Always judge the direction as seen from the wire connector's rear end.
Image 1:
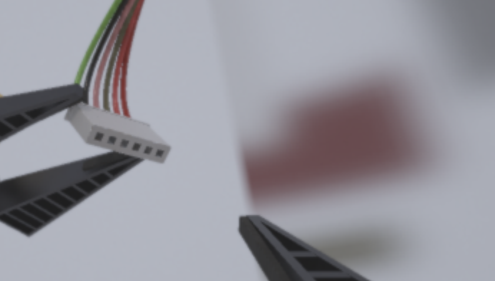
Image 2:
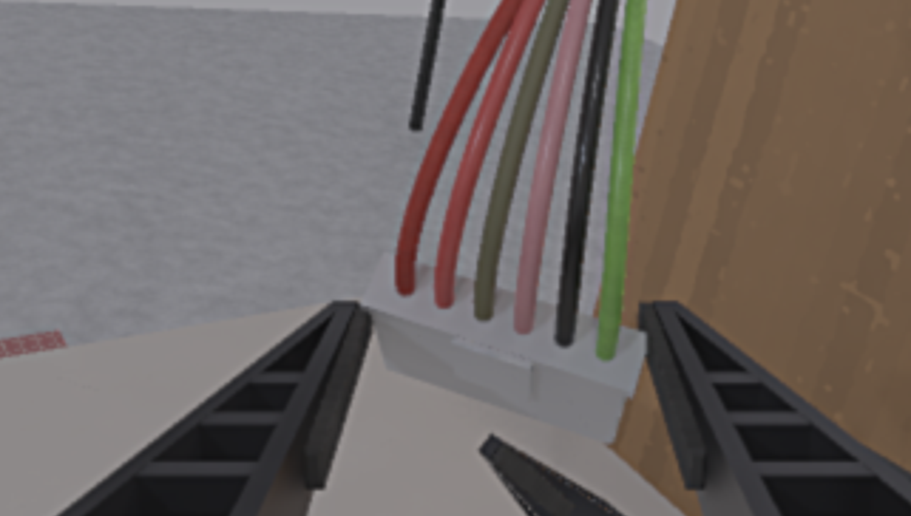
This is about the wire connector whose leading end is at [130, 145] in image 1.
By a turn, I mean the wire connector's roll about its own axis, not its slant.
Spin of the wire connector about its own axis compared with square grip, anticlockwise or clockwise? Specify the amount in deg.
19.0 deg clockwise
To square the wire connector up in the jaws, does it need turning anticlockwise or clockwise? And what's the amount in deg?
19.0 deg anticlockwise
